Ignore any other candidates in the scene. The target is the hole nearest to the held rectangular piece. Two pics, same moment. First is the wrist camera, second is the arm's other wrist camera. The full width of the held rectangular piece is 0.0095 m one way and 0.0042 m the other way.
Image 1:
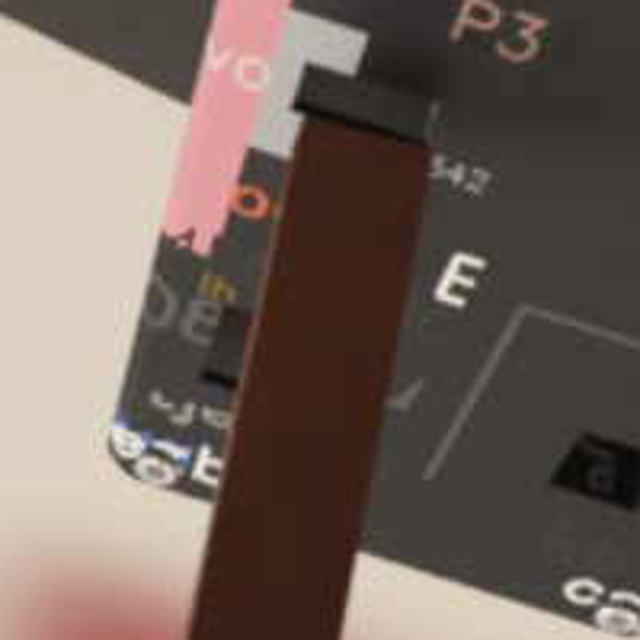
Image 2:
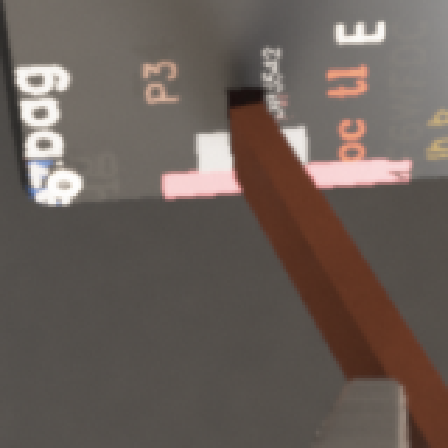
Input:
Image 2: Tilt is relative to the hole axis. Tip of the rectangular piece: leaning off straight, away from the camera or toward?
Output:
Away
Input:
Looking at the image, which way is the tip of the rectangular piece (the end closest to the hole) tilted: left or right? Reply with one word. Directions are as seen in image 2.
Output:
left
